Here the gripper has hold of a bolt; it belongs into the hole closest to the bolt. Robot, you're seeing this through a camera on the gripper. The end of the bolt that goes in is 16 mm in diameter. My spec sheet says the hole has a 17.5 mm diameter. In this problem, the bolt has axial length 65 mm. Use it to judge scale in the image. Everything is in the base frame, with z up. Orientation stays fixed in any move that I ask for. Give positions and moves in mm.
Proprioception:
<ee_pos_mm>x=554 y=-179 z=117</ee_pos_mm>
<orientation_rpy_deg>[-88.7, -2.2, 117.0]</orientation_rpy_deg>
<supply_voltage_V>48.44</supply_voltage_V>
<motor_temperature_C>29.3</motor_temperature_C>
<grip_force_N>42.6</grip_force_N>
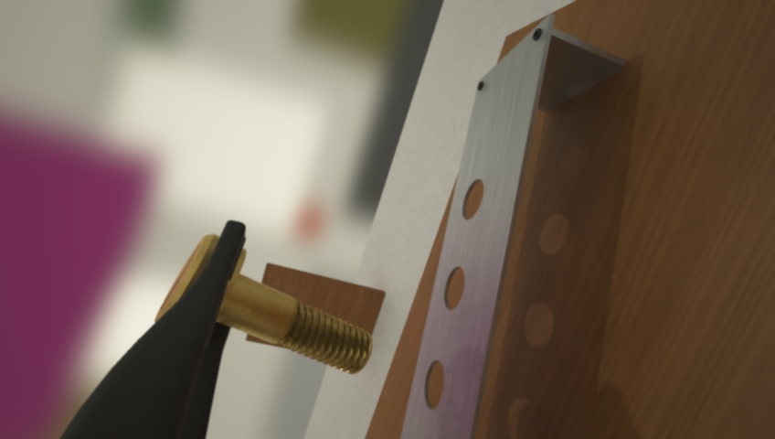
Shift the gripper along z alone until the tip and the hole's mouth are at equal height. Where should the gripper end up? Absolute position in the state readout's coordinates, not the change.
x=554 y=-179 z=86
